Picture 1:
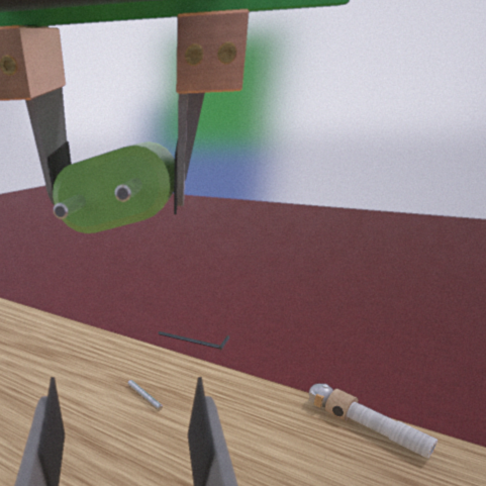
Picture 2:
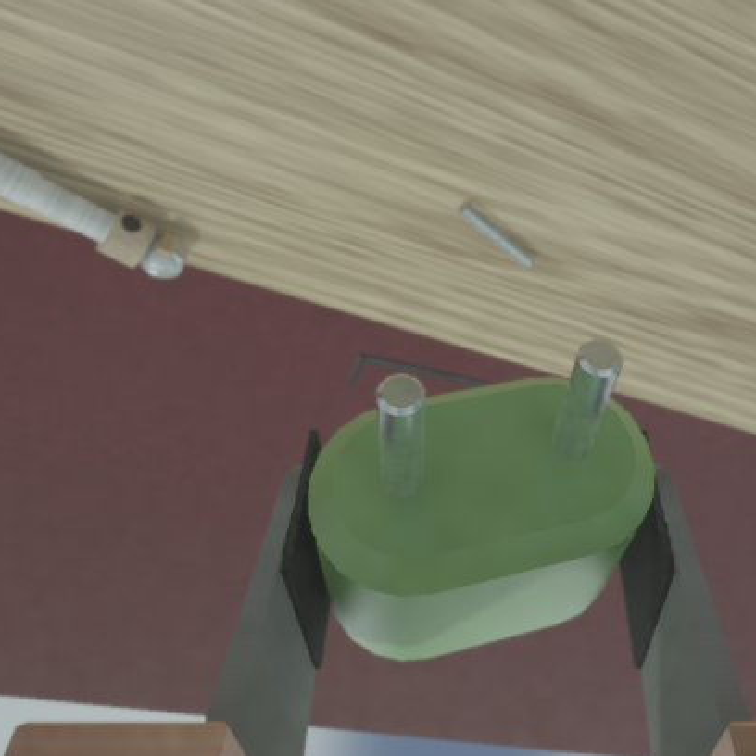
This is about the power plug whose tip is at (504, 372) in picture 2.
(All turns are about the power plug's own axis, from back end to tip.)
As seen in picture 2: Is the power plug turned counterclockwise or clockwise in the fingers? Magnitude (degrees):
15 deg counterclockwise
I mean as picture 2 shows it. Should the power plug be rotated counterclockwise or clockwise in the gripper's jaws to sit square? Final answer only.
Clockwise
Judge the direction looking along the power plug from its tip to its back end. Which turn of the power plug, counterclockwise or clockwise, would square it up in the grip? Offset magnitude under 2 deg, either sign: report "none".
Clockwise
